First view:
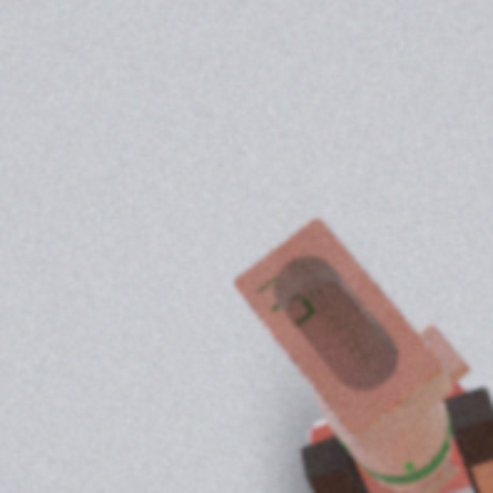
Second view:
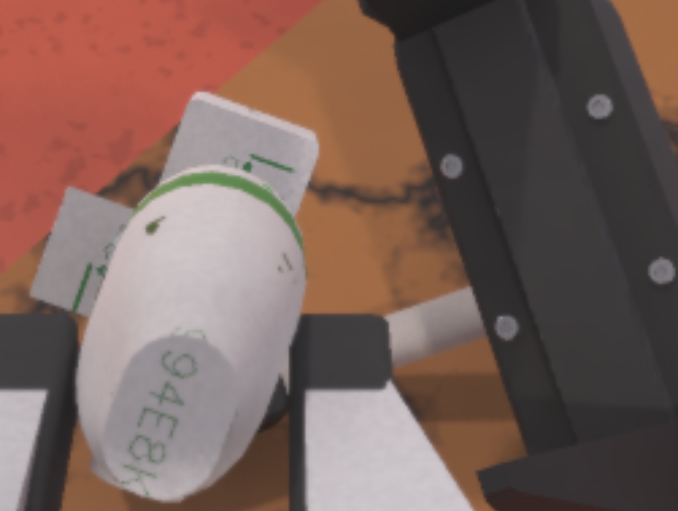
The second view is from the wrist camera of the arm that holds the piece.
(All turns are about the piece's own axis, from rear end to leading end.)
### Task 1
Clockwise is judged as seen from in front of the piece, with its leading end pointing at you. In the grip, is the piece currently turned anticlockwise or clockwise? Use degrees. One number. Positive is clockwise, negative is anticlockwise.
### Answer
-20
